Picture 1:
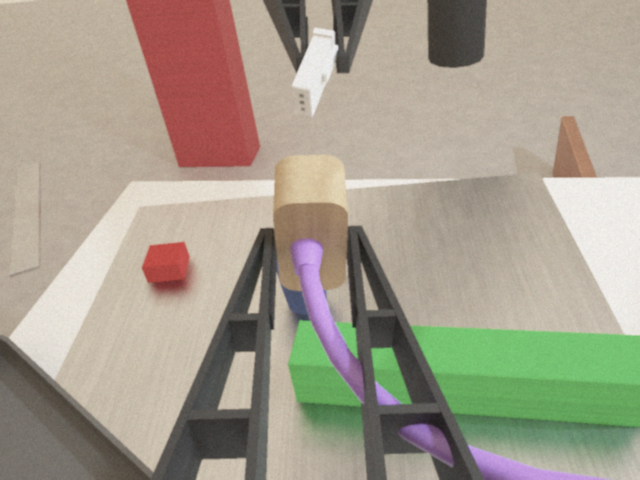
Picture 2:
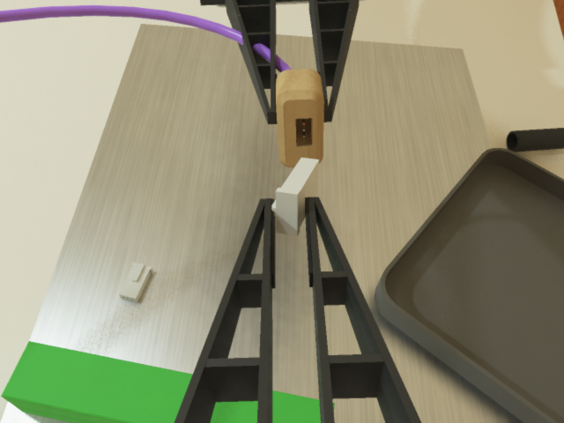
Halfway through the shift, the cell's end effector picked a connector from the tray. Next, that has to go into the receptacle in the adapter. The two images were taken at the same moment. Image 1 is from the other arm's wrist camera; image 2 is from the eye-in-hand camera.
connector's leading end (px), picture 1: (302, 102)
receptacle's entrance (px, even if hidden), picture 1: (305, 195)
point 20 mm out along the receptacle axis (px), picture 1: (305, 140)
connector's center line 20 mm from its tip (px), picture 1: (323, 50)
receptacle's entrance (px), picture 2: (304, 132)
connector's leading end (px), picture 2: (310, 175)
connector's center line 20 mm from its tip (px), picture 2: (288, 210)
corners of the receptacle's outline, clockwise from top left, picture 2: (295, 118), (312, 118), (312, 146), (296, 146)
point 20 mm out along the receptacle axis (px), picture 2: (306, 169)
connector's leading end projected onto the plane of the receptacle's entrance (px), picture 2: (305, 119)
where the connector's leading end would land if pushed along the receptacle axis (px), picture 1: (302, 180)
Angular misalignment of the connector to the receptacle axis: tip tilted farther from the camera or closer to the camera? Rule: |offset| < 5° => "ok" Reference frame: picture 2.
farther
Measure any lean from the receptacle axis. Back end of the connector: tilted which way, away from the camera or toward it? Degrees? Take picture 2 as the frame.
Toward the camera, 12°
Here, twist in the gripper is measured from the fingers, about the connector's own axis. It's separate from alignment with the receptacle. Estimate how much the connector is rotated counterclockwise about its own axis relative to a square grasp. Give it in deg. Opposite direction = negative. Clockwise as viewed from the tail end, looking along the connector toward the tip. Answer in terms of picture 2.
-2
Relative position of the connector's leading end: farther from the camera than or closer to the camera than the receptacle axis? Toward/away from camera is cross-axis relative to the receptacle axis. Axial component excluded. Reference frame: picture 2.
closer
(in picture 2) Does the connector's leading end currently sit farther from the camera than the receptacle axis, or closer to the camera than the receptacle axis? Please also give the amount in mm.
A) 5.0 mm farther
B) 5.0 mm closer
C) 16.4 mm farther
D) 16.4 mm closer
B
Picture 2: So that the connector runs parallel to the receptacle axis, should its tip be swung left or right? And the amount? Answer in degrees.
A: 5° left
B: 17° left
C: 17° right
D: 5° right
B
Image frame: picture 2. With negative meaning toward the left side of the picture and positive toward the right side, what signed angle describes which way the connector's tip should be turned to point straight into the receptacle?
-17°
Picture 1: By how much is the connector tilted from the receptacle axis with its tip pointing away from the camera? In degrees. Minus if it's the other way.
11
